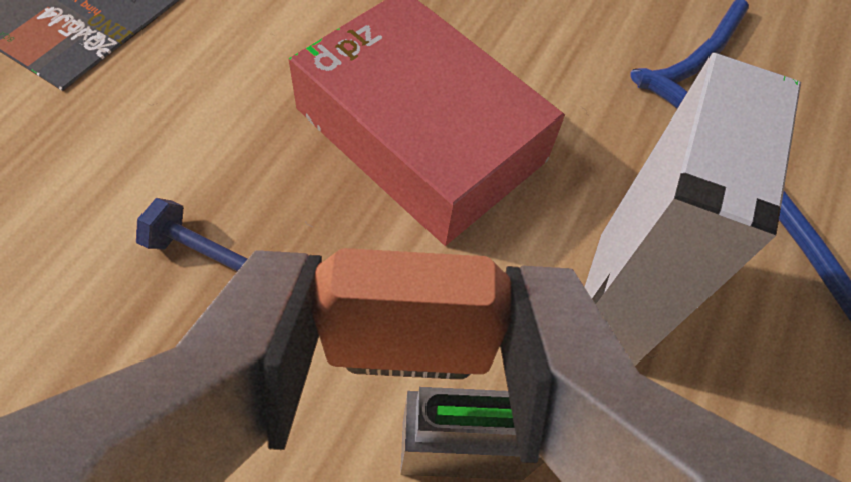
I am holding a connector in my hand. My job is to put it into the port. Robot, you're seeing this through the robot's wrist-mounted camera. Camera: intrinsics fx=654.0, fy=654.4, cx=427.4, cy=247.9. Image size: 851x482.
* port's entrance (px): (484, 411)
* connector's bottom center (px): (408, 361)
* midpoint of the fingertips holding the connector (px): (412, 296)
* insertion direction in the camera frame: [-0.07, 0.48, 0.88]
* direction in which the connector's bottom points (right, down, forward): [-0.04, 0.45, 0.89]
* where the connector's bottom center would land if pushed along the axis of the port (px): (405, 387)
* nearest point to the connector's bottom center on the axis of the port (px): (497, 387)
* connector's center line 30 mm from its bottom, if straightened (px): (418, 288)
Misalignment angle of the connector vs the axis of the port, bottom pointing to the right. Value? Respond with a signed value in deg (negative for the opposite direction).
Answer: 1
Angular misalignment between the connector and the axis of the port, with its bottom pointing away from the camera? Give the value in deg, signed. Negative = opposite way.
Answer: 2
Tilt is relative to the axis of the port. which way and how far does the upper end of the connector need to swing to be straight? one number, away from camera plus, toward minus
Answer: +2°
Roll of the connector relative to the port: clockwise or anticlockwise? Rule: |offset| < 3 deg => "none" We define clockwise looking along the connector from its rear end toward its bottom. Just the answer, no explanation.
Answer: none
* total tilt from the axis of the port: 2 deg
